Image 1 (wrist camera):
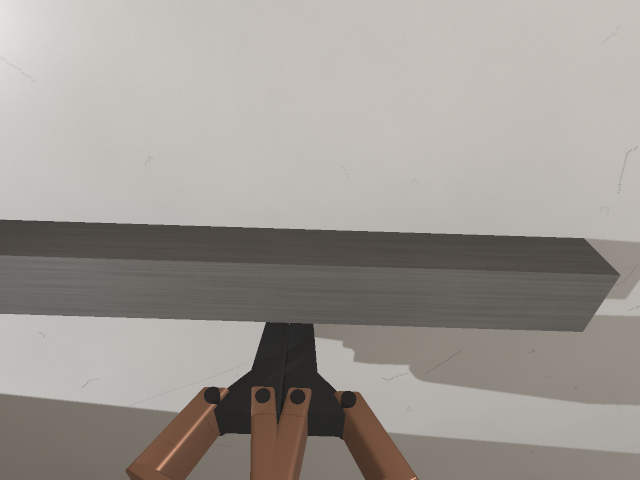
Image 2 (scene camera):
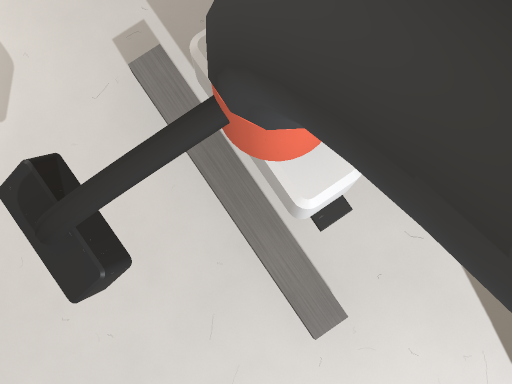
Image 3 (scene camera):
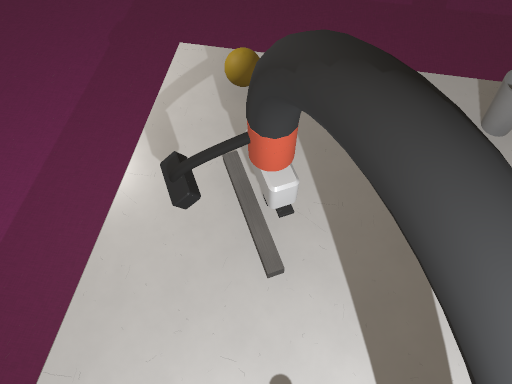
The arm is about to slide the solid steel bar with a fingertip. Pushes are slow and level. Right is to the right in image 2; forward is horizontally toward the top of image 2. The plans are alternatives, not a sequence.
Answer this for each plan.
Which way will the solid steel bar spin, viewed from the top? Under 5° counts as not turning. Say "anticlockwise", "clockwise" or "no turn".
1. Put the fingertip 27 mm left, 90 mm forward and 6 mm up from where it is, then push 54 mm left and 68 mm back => anticlockwise
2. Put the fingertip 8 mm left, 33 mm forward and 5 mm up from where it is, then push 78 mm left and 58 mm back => anticlockwise
